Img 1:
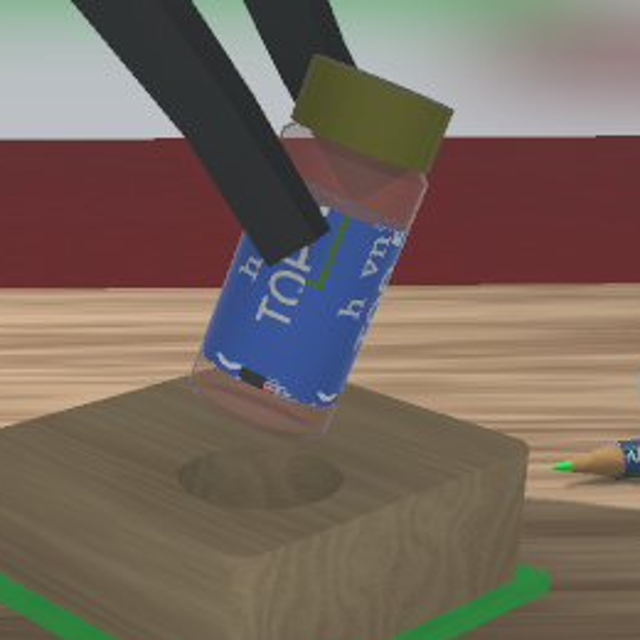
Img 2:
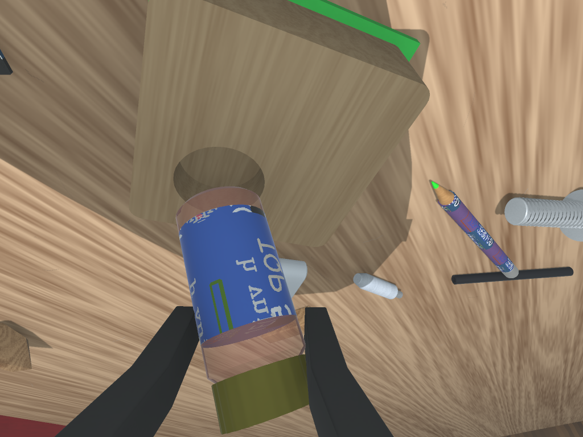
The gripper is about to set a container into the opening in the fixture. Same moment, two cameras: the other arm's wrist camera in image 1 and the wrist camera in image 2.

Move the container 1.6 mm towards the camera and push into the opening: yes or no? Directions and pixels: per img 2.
No. That move goes the wrong way. Swing the container's rear end 15 deg left and 15 deg towards the camera, pivoting on its leading end. Shift the container 1.6 mm away from the camera. Then push it straight in.
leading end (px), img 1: x=254, y=410
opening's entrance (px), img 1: x=260, y=476
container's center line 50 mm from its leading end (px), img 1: x=349, y=170
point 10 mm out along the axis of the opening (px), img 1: x=261, y=430
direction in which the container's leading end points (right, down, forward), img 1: [-0.35, 0.86, 0.37]
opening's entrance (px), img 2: x=220, y=183
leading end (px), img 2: x=218, y=206
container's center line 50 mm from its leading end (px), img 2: x=255, y=352
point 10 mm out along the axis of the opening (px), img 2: x=219, y=202
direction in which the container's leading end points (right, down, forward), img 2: [-0.30, -0.87, 0.40]
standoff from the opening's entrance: 13.8 mm
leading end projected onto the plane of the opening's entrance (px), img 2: x=219, y=180
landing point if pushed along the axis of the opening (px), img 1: x=253, y=475

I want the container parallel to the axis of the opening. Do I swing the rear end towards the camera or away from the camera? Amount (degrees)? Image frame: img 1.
towards, 4 deg

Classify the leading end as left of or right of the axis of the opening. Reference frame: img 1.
left
